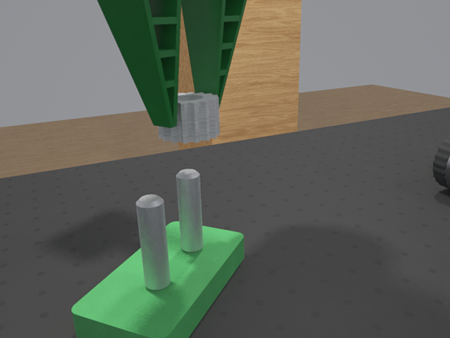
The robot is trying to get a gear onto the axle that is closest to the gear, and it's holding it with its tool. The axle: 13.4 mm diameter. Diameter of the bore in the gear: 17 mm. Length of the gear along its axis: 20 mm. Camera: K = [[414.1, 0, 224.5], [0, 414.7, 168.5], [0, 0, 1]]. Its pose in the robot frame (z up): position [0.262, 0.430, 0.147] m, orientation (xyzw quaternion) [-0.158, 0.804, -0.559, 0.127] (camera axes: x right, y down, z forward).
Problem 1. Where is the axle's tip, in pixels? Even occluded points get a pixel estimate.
(187, 171)
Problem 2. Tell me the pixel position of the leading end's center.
(189, 134)
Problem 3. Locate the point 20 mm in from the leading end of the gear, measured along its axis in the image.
(187, 98)
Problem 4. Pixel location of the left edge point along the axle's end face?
(179, 172)
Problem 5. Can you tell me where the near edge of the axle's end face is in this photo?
(187, 174)
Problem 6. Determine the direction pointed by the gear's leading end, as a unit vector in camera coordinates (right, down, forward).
[0.03, 0.94, 0.34]
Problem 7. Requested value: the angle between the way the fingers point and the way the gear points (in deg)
0 degrees
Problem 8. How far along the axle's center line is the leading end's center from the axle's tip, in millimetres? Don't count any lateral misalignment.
22.0 mm
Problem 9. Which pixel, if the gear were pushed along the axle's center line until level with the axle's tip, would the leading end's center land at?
(191, 172)
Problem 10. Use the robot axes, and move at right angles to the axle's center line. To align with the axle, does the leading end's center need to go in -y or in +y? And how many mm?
-y, 0.6 mm
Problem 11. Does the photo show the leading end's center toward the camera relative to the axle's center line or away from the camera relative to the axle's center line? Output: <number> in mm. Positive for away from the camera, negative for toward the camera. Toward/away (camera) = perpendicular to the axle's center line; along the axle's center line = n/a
-2.0
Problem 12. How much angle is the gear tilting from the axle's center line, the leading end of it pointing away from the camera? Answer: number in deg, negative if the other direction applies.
0
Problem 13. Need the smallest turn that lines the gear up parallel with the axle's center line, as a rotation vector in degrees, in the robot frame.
[0, 0, 0]
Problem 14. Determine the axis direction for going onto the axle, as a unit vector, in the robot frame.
[0.00, 0.00, -1.00]
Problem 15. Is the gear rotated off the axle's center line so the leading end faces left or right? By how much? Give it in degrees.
0 degrees
